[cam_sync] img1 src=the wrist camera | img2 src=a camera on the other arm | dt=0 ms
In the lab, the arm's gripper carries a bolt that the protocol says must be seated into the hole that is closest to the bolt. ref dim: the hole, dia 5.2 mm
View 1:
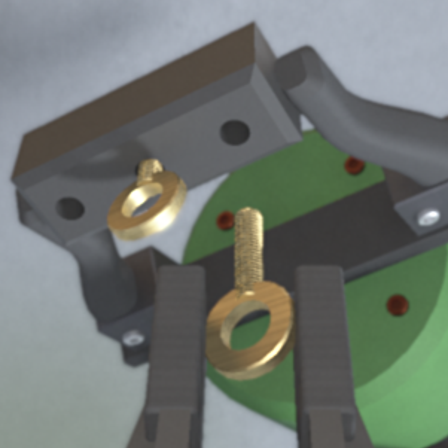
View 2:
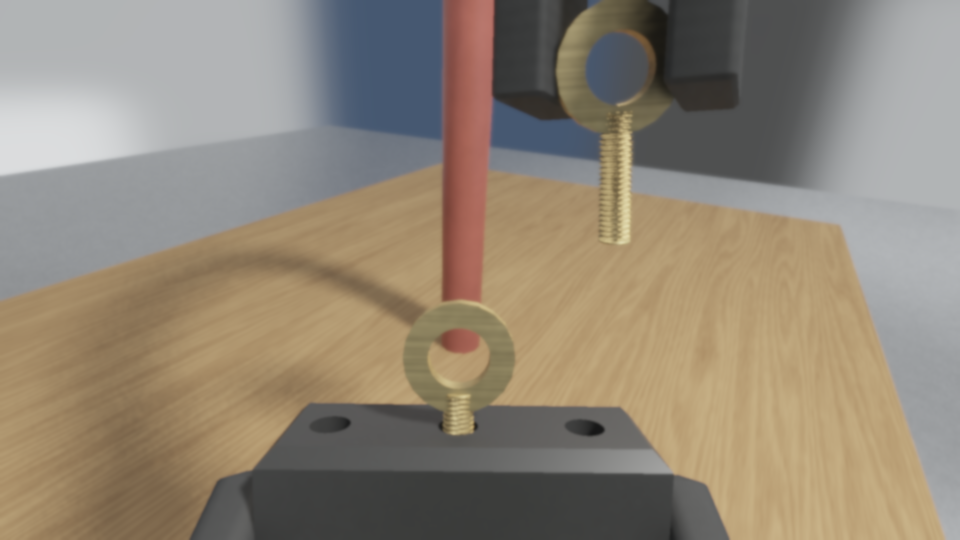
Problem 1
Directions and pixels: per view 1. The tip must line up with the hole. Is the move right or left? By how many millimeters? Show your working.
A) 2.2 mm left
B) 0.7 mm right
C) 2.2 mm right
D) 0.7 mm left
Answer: Tip at x=247, y=216, hole at x=234, y=132
Gap along the axis ≈ 24.3 mm
Pushed straight in, it lands at x=248, y=126
Its miss has a component of 13.3 px right
Scale that way ≈ 6.07 px/mm
Offset = 13.3 / 6.07 = 2.2 mm
Final answer: A
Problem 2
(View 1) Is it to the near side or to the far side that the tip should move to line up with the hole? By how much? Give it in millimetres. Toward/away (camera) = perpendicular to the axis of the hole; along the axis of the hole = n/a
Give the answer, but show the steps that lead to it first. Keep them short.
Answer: View 1: tip at x=247, y=216, hole at x=234, y=132
View 2: tip at x=613, y=241, hole at x=584, y=427
Let g be the gap along the axis, d the offset away from view 1's camera, and s the offset to the right in view 1
s ≈ 2.2 mm
In view 1 it looks 12.2 mm out along the axis: 0.55 g + 0.84 d - 0.01 s = 12.2
In view 2 it looks 22.5 mm out along the axis: 0.92 g - 0.38 d - 0.11 s = 22.5
Solving: g = 24.2 mm, d = -1.3 mm
Final answer: Far side, 1.3 mm
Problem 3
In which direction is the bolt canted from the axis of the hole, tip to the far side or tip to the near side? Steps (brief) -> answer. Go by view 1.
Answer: If it were straight, the bolt would be seen about 38° from end-on
It's seen about 50° from end-on
Its tail end leans 50 - 38 = 12° to the far side, so its tip points to the near side
Final answer: Near side
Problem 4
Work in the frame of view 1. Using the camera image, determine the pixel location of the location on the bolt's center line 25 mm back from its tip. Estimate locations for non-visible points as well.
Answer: x=250, y=360
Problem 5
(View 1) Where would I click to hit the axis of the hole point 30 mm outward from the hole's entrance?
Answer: x=232, y=247
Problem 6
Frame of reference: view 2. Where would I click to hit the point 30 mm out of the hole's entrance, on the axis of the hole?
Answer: x=596, y=193
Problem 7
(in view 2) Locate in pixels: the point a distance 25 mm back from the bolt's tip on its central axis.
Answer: x=618, y=18
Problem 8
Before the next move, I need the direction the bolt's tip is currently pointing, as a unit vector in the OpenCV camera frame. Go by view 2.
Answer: [0.06, 0.95, 0.31]
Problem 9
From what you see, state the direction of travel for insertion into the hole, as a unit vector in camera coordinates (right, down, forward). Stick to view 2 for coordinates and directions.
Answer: [-0.02, 0.99, 0.12]
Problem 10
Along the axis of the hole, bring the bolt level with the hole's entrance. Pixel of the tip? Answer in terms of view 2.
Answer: x=603, y=427
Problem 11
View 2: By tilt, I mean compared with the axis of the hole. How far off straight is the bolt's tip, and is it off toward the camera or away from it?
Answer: 12°, away from the camera
